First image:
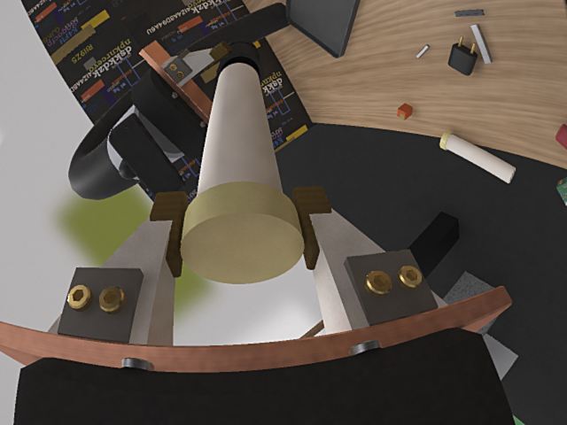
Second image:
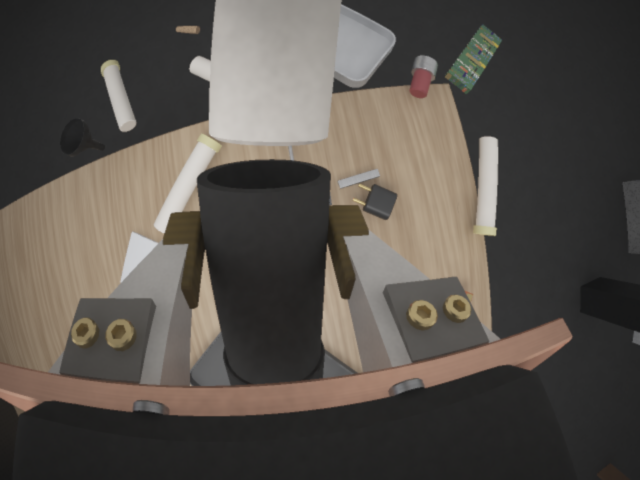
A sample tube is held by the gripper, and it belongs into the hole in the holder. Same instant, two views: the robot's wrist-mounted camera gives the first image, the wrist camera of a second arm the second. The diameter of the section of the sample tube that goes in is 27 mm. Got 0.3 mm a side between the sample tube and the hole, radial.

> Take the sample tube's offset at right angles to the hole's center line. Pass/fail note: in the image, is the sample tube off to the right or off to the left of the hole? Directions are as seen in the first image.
Off to the left

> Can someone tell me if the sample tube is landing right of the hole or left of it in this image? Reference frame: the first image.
It's landing left of it.

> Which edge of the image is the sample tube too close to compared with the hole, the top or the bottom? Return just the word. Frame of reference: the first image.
bottom

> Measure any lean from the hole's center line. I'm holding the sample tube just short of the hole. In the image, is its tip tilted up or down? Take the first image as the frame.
Up

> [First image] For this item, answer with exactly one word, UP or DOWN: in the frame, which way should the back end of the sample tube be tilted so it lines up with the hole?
UP

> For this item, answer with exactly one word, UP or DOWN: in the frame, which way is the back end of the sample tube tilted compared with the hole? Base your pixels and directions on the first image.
DOWN
